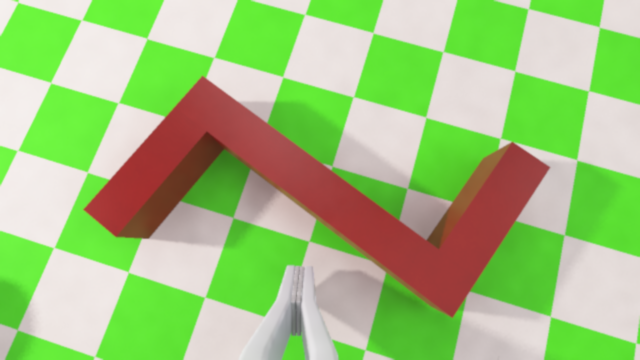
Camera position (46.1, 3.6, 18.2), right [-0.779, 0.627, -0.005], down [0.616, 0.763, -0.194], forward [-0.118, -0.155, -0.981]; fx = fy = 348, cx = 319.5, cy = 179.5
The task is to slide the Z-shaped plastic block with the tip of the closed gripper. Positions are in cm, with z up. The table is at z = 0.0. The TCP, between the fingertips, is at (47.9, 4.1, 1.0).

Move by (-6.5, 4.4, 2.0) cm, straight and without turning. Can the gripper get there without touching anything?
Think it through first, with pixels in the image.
Path of the gripper's tip: (300, 282) to (481, 269)
Height above the table: 1.0 cm to 2.9 cm
After 3.0 cm, a finger hits the Z-shaped plastic block at (376, 261).
Answer: No
